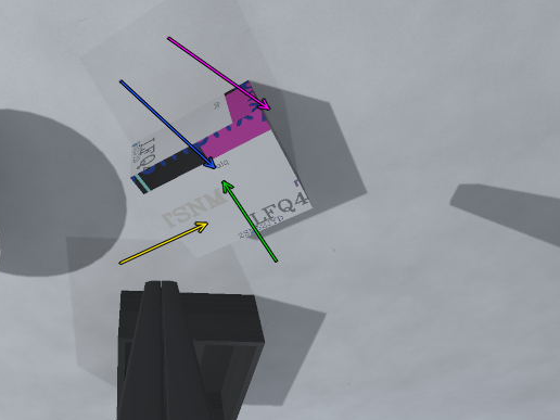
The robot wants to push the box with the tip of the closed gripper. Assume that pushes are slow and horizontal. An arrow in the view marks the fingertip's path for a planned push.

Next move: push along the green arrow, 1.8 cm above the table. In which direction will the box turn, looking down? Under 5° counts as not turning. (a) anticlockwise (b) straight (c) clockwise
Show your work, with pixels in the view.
The push goes from [276, 260] to [223, 182].
In the view, it goes mostly up.
The center of mass is at [220, 175]. Projected to the push's height, it's at [221, 180].
The push's line passes through the center of mass.
Pushing up, through the center of mass, slides it with almost no turn.
Answer: b
